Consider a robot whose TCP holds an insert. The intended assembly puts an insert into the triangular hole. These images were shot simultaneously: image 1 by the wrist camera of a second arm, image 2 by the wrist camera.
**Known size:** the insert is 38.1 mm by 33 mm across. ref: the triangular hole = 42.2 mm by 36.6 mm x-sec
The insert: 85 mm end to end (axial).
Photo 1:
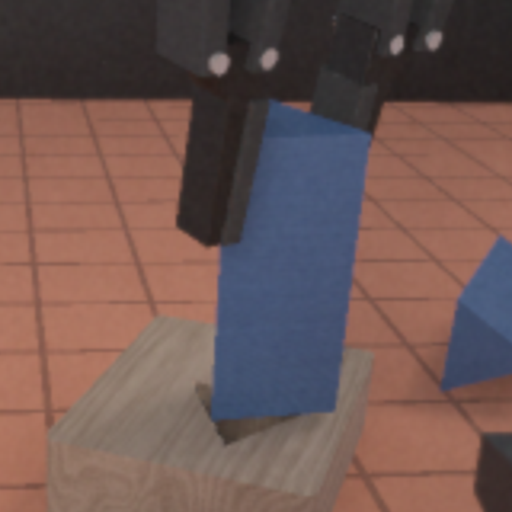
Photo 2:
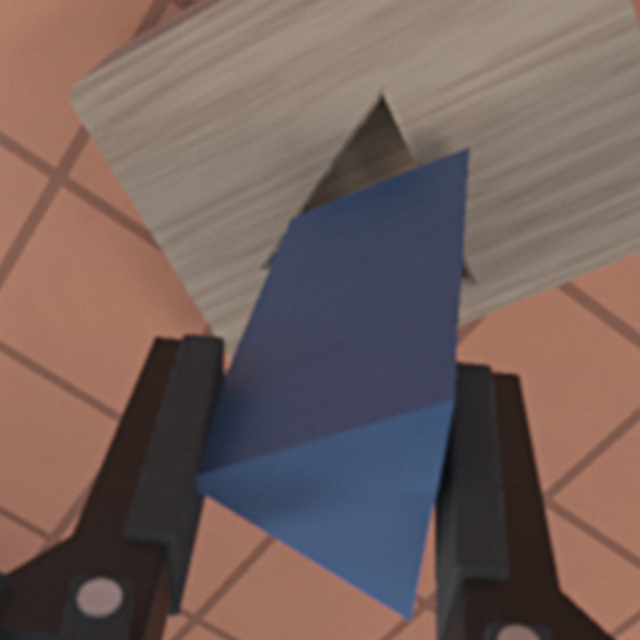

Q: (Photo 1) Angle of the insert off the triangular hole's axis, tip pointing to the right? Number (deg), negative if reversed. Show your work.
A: Tip at [264, 396]
50 mm back along its center line: [277, 246]
If it were straight, that would be at [280, 240]
The difference has a component of 2.9 px to the left
At about 3.56 px/mm, that's 2.9 / 3.56 = 0.8 mm
Its tail end leans asin(0.8 / 50) = 1° that way, so its tip points to the right
So: +1

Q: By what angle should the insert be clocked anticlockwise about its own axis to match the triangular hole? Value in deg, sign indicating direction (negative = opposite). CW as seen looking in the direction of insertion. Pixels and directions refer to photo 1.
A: +32

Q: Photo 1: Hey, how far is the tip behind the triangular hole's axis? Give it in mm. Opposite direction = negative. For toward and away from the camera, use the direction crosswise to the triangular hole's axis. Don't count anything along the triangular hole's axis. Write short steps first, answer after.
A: Photo 1: tip at [264, 396], triangular hole at [247, 407]
Photo 2: tip at [399, 231], triangular hole at [372, 217]
Let g be the gap along the axis, d the offset away from photo 1's camera, and s the offset to the right in photo 1
s ≈ 4.9 mm
In photo 1 it looks 3.8 mm out along the axis: 0.89 g + 0.46 d = 3.8
In photo 2 it looks 2.6 mm out along the axis: 0.36 g - 0.61 d + 0.71 s = 2.6
Solving: g = 2.7 mm, d = 3.0 mm
So: +3.0

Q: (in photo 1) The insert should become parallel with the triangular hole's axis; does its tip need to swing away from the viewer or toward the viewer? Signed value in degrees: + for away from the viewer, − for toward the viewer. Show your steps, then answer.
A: If it were straight, the insert would be seen about 63° from end-on
It's seen about 58° from end-on
Its tail end leans 63 - 58 = 5° toward the viewer, so its tip points away from the viewer
So: -5
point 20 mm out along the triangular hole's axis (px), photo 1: [253, 347]
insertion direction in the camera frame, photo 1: [-0.03, 0.88, 0.47]
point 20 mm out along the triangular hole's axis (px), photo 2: [370, 257]
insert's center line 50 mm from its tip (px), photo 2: [373, 364]
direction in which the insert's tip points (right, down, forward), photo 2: [0.16, -0.56, 0.81]
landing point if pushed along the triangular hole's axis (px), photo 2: [399, 226]
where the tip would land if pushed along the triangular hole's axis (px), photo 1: [263, 404]

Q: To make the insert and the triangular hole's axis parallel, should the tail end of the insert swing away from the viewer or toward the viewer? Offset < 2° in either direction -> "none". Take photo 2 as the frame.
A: toward

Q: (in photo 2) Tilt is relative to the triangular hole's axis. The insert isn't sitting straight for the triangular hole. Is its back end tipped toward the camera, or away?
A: Away

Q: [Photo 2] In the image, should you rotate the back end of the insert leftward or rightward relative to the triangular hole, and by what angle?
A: Rightward, 5°

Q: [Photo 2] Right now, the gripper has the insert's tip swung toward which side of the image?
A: Right
